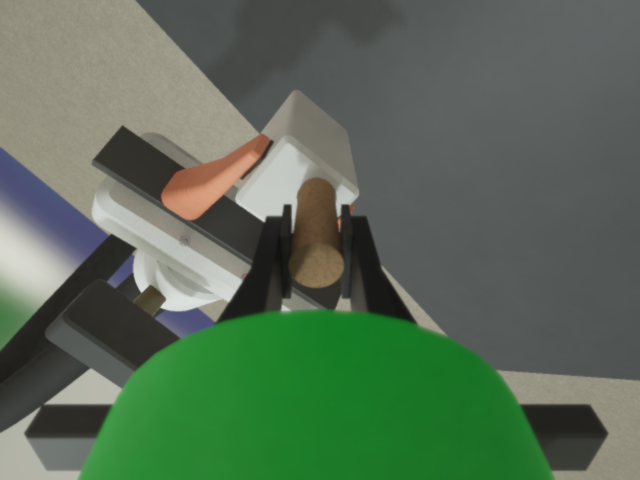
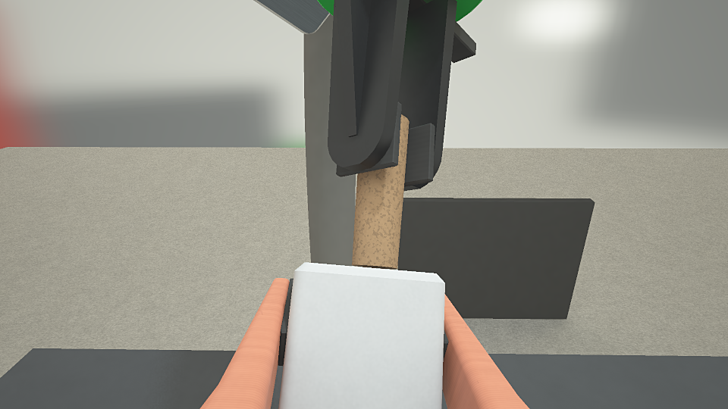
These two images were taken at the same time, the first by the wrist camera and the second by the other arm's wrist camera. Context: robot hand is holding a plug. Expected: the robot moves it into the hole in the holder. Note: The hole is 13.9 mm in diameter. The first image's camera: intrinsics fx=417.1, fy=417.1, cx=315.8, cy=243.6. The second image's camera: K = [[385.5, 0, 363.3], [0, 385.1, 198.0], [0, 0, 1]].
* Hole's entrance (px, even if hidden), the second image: (380,272)
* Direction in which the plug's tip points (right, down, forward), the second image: [-0.08, 0.97, -0.22]
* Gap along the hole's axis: 1.4 mm
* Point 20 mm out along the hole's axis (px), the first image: (316,226)
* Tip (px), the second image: (374,267)
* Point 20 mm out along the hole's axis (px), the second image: (385,198)

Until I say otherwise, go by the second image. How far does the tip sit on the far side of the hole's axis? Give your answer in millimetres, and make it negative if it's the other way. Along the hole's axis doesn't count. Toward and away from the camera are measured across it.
1.3

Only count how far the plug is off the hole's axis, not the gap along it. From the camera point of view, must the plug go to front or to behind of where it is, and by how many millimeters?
To front, 1.3 mm
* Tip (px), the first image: (316,194)
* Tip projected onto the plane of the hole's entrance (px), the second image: (374,272)

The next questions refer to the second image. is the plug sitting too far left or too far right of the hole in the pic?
too far left

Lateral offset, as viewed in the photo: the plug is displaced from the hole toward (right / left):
Left
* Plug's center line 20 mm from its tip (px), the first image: (316,223)
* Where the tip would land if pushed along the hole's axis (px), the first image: (316,192)
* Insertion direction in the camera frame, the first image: [0.00, -0.53, 0.85]
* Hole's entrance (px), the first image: (316,197)
